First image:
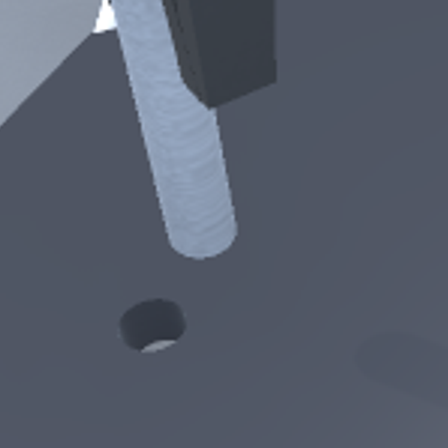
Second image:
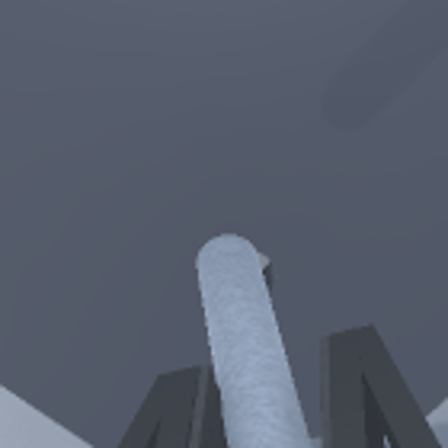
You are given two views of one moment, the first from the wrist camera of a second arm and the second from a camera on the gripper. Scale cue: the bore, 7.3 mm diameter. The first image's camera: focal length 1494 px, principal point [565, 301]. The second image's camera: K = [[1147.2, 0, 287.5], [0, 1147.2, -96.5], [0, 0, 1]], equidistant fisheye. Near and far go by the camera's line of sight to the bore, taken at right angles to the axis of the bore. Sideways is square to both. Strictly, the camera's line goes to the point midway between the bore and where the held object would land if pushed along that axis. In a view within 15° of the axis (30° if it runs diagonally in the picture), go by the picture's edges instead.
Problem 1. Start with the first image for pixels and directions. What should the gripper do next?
Tilt the held rod's back end 5° to the far side, pivoting on its tip. Shift the held rod 7.4 mm left and 2.2 mm to the near side. Then guide it straight in.

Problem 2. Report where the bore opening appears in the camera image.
[152, 324]

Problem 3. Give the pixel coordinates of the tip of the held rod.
[203, 234]

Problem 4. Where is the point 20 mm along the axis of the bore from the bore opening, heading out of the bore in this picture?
[113, 193]

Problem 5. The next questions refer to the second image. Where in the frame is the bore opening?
[246, 276]

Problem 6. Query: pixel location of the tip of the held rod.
[227, 260]

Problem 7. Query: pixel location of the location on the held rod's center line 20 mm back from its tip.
[247, 352]

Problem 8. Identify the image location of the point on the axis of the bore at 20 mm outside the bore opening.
[251, 364]

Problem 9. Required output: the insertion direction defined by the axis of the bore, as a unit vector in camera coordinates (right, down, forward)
[-0.06, -0.18, 0.98]

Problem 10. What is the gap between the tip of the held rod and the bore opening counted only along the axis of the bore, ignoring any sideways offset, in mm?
9.4 mm

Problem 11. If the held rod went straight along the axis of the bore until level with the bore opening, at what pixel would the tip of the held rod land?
[226, 223]

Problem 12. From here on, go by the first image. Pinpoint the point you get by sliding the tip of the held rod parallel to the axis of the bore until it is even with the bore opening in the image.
[217, 293]

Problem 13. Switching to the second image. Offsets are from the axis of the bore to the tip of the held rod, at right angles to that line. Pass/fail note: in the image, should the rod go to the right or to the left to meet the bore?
To the right

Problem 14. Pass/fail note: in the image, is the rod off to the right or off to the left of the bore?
Off to the left

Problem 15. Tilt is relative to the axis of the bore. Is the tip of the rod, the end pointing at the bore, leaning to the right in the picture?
No

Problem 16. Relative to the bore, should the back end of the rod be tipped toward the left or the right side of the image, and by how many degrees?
Toward the left side, 5 degrees
